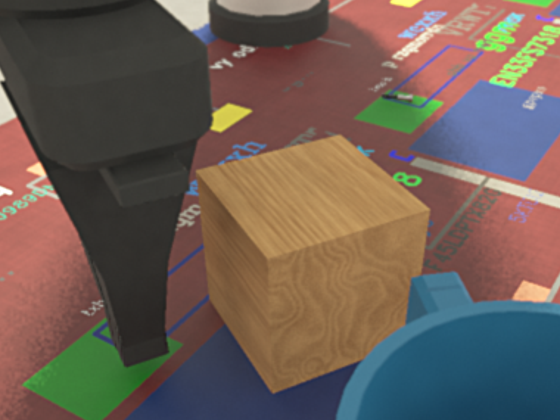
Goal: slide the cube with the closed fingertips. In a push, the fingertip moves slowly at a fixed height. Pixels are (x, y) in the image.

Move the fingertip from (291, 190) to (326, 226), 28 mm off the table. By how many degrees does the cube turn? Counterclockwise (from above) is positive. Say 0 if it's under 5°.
-15
